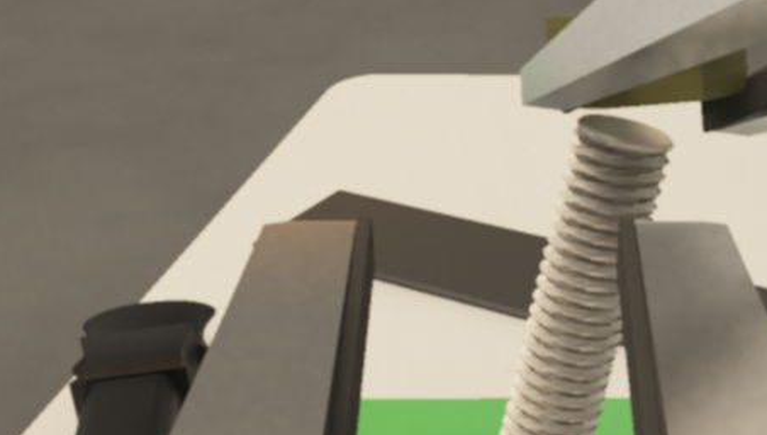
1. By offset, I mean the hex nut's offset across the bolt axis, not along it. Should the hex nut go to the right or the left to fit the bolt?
It should go to the left.

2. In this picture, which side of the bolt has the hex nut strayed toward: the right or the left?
It has strayed toward the right.

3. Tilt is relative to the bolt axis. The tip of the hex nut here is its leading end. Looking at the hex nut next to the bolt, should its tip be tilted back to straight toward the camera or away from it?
Its tip should be tilted back away from the camera.

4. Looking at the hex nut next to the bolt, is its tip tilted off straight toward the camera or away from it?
Its tip is tilted off toward the camera.

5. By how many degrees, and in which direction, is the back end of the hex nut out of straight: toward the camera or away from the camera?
8°, away from the camera

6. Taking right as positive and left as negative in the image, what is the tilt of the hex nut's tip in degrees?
19°

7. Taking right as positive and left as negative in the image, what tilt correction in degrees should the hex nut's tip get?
-19°

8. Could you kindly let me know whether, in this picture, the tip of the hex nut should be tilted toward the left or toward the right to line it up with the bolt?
The tip should be tilted toward the left.

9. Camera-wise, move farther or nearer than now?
Farther
